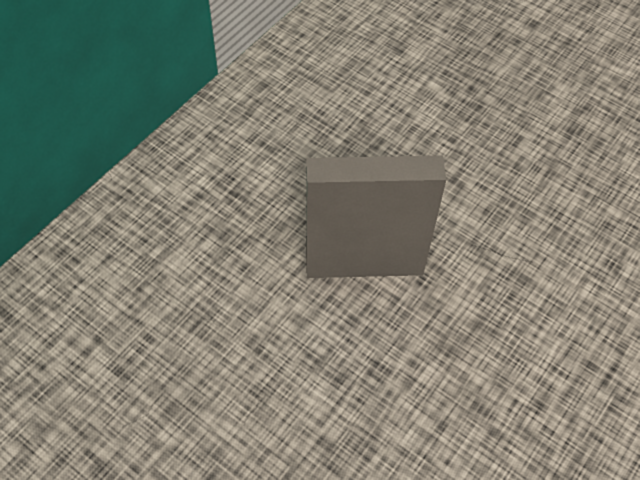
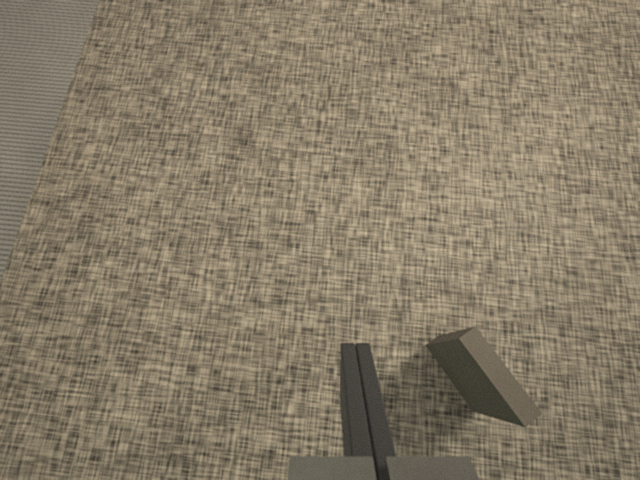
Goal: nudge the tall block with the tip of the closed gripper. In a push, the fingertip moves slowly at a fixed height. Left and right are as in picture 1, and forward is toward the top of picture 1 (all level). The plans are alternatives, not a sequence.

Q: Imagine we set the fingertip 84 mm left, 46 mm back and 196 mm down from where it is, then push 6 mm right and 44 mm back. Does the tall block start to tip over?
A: No.

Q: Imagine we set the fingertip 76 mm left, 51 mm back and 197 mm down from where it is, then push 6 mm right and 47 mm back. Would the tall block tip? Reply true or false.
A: false

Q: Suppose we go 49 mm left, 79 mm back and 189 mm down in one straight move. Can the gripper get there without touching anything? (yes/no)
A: no

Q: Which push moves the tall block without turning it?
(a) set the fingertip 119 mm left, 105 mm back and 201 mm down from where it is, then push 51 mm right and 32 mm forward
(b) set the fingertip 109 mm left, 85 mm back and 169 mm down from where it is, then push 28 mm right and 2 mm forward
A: (b)

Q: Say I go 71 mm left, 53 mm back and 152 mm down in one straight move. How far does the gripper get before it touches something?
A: All the way
